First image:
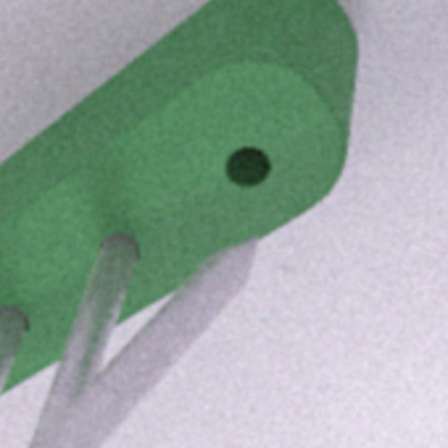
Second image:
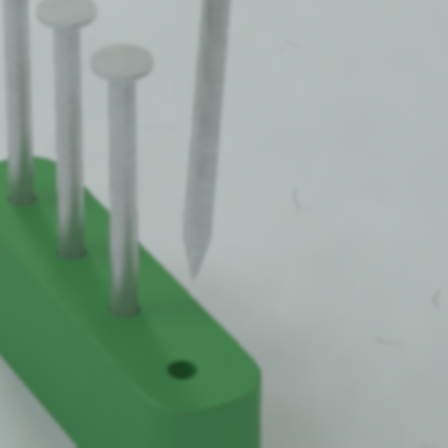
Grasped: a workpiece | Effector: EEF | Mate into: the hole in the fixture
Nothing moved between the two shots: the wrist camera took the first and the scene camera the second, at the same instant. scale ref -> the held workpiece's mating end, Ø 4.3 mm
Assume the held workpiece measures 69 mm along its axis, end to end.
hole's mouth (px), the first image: (247, 167)
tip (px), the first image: (255, 240)
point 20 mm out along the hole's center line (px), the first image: (225, 265)
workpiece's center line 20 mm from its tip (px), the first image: (161, 343)
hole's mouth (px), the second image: (181, 369)
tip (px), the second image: (193, 278)
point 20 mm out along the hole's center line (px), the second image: (181, 259)
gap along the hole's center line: 19 mm
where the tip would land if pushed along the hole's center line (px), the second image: (193, 381)
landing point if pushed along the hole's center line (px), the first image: (274, 149)
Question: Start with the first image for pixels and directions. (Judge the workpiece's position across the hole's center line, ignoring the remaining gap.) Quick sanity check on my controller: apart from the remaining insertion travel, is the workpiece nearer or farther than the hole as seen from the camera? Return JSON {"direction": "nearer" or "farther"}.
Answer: {"direction": "nearer"}
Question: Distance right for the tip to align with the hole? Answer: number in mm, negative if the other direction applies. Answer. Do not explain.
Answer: -2
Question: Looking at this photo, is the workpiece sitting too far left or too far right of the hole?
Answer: It's sitting too far right.
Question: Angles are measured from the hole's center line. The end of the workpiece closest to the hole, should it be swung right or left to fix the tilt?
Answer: It should be swung left.
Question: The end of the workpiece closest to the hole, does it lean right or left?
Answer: It leans right.
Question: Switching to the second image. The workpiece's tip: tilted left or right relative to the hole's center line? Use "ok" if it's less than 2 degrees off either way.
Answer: left
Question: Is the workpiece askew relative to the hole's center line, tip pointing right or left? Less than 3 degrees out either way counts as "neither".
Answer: left
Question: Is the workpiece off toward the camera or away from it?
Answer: toward
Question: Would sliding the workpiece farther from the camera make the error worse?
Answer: No
